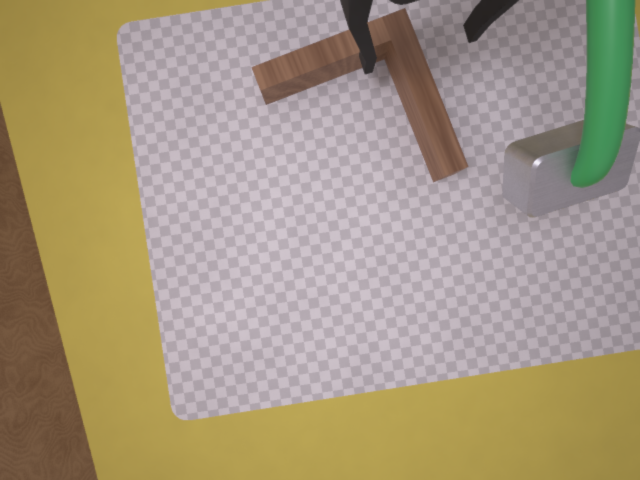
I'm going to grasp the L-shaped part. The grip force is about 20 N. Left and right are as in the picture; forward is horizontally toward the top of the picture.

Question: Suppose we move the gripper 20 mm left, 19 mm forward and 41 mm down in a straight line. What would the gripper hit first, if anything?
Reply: The L-shaped part
